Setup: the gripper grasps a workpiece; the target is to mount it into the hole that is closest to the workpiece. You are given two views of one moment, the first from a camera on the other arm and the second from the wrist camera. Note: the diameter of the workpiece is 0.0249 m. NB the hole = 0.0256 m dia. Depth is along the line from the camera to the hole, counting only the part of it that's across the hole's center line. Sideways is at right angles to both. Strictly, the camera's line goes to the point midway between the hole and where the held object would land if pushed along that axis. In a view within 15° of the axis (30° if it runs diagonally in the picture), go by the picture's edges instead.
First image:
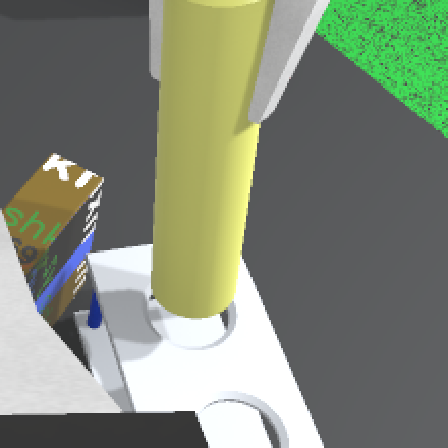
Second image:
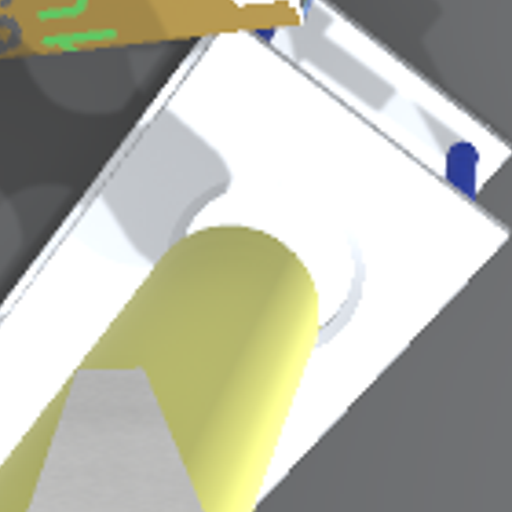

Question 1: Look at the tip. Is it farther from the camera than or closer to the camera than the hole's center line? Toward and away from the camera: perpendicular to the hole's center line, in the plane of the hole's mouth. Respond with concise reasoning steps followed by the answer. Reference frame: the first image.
The first image: tip at (192, 289), hole at (189, 309)
The second image: tip at (233, 308), hole at (264, 270)
Let g be the gap along the axis, d the offset away from the first image's camera, and s the offset to the right in the first image
s ≈ -0.9 mm
In the first image it looks 5.8 mm out along the axis: 0.58 g + 0.82 d = 5.8
In the second image it looks 6.3 mm out along the axis: 0.43 g - 0.54 d + 0.73 s = 6.3
Solving: g = 13.3 mm, d = -2.3 mm
Final answer: Closer

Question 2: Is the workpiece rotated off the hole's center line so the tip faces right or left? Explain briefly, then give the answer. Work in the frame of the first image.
Tip at (192, 289)
50 mm back along its center line: (204, 166)
If it were straight, that would be at (230, 180)
The difference has a component of 29.3 px left
At about 3.92 px/mm, that's 29.3 / 3.92 = 7.5 mm
Its back end leans asin(7.5 / 50) = 9° that way, so its tip points right
Final answer: Right

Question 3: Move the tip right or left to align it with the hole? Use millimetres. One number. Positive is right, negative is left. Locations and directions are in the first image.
0.9

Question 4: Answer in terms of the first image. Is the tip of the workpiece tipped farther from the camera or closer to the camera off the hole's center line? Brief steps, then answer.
If it were straight, the workpiece would be seen about 37° from end-on
It's seen about 40° from end-on
Its back end leans 40 - 37 = 3° farther from the camera, so its tip points closer to the camera
Final answer: Closer
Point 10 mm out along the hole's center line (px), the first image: (195, 291)
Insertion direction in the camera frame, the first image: [-0.04, 0.60, 0.80]
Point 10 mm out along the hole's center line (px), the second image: (254, 299)
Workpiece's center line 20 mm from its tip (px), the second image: (209, 351)
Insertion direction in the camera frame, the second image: [0.20, -0.51, 0.84]
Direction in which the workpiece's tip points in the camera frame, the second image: [0.20, -0.37, 0.91]
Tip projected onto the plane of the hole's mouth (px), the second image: (247, 269)
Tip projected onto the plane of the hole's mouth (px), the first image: (184, 314)

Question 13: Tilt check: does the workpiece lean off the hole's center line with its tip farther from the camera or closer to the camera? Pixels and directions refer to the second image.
Farther
